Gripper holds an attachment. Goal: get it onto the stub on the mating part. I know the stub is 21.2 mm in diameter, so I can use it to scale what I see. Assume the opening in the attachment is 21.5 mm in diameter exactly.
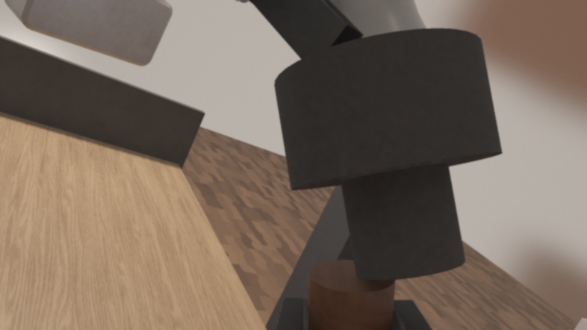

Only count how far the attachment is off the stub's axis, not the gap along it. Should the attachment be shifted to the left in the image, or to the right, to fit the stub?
It should be shifted to the left.

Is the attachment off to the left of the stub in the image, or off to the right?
It's off to the right.

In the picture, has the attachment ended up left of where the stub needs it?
No

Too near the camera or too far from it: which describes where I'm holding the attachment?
Too near the camera.

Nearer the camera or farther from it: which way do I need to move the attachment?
Farther from it.

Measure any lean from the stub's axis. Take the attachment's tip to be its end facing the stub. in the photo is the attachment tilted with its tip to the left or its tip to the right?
right

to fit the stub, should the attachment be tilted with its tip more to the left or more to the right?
left

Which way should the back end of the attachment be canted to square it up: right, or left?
It should be canted right.

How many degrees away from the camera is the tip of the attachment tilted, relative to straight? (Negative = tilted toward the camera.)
-12°
